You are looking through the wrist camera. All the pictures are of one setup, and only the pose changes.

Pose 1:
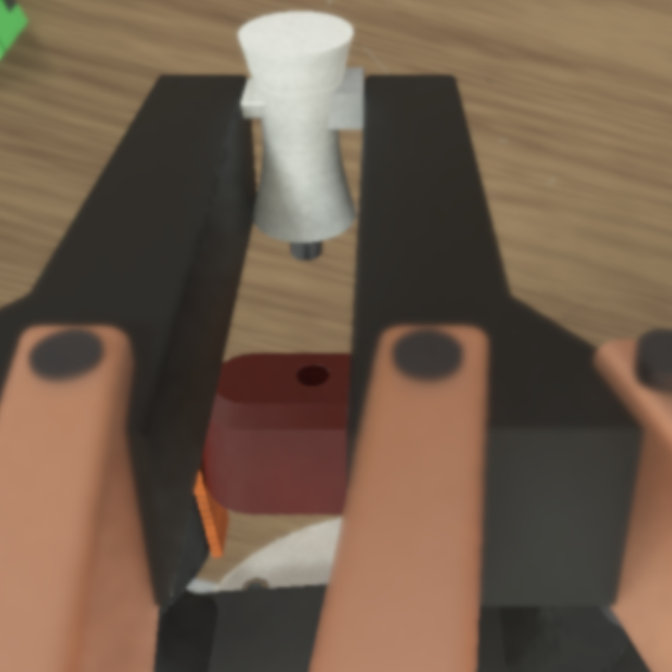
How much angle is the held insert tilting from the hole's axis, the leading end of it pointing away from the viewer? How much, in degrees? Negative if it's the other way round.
0
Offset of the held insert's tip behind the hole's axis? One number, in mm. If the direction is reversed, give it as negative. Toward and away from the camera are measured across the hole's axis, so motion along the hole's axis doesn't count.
0.0

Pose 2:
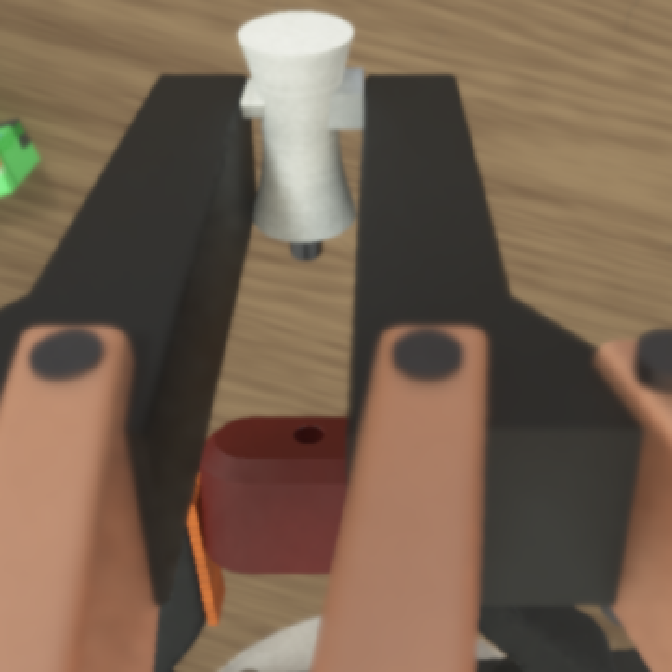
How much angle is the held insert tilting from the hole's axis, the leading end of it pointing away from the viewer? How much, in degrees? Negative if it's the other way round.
9
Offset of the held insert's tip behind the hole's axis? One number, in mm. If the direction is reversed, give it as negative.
-7.1

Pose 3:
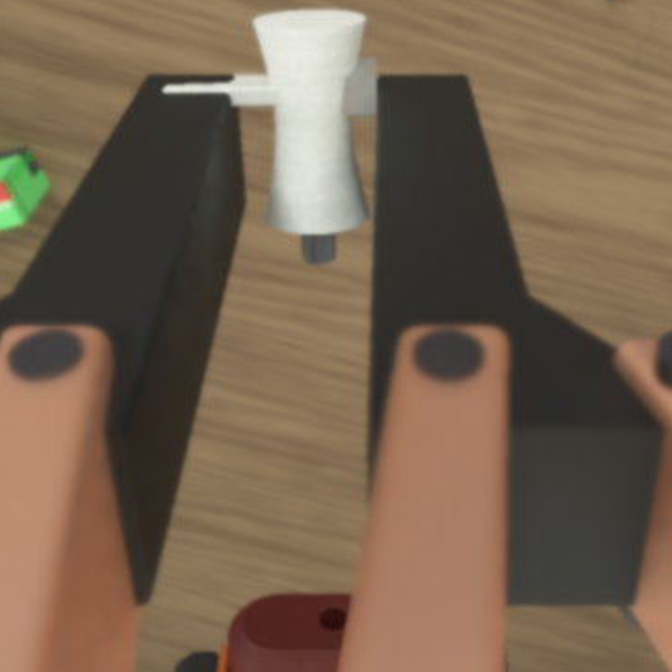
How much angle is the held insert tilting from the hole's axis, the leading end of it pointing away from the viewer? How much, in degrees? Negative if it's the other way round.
-6
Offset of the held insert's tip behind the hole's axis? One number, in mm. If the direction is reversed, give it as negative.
-1.4

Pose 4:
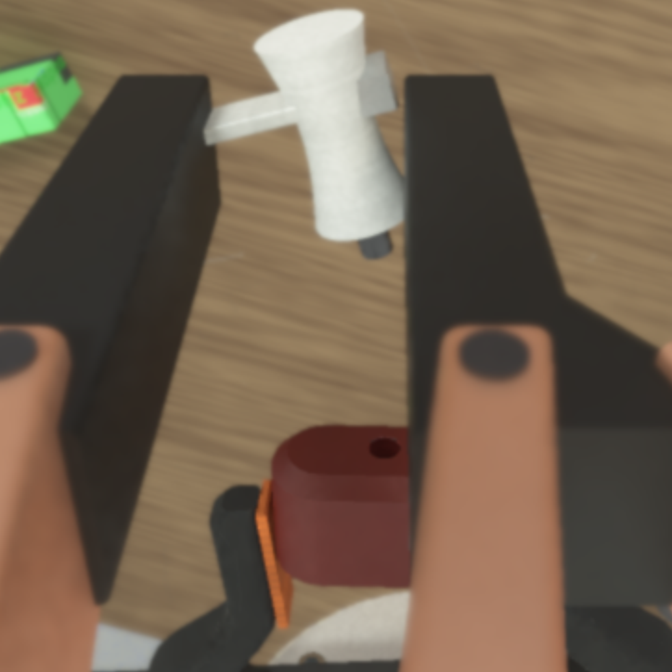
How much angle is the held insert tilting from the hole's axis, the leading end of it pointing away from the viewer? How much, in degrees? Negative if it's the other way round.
-1
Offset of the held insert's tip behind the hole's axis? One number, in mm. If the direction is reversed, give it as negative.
-0.8

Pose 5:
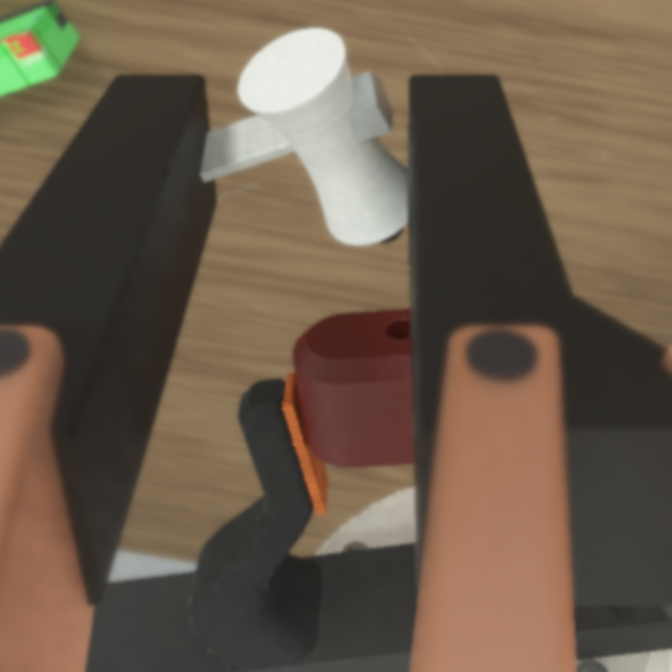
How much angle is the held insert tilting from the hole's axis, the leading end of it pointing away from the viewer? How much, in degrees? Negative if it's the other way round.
16
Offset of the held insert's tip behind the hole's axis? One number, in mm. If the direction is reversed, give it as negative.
-2.9

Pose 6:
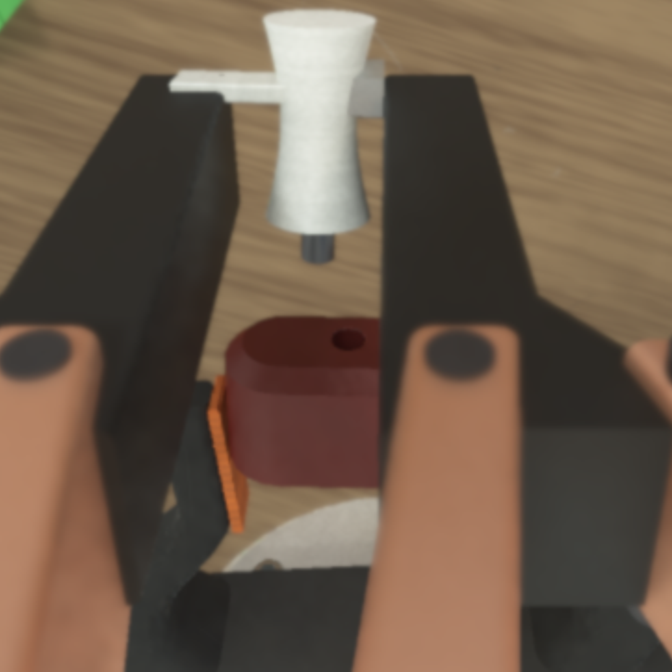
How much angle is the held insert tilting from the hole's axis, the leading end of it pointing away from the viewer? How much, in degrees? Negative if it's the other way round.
-12
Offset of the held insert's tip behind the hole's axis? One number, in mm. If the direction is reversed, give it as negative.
1.2

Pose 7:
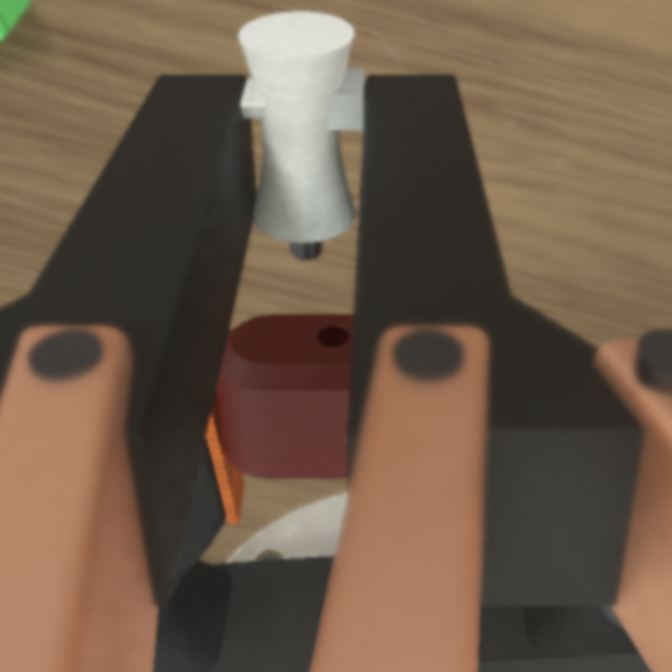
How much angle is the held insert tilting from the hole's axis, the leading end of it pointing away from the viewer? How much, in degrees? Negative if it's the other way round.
0
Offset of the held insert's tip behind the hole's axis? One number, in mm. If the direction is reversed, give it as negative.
0.3

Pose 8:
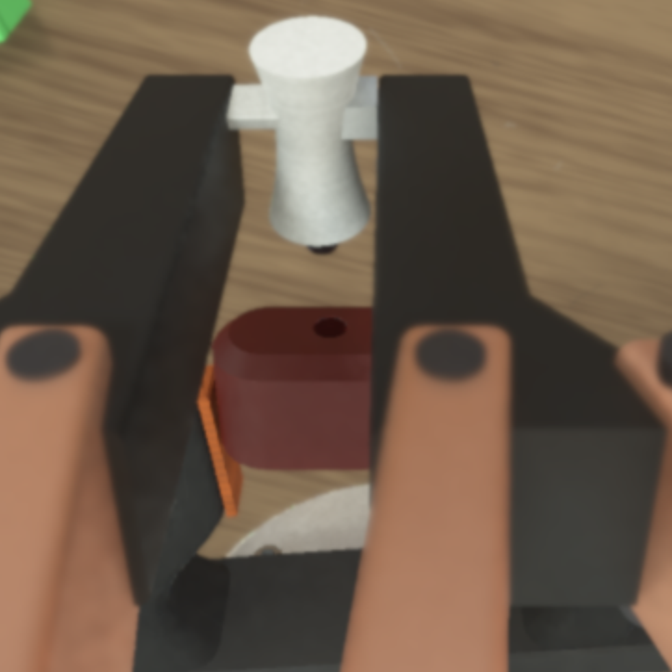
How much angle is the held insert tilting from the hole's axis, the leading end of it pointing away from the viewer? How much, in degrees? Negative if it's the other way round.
9
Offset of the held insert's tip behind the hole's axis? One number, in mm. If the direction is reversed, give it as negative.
0.8
